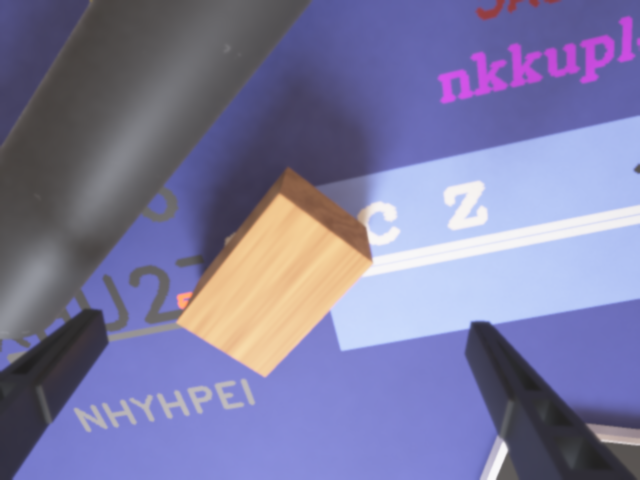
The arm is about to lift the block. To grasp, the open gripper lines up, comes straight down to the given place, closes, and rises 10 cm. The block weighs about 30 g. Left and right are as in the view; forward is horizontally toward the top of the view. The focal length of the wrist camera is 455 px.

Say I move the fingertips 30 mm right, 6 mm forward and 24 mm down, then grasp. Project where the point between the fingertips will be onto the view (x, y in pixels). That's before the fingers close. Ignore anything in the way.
(384, 271)

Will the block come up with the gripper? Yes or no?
No

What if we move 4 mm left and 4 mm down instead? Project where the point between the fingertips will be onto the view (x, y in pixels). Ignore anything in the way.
(272, 323)

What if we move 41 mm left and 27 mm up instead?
(100, 398)

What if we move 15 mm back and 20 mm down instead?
(292, 333)

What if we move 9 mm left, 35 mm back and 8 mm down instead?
(264, 404)
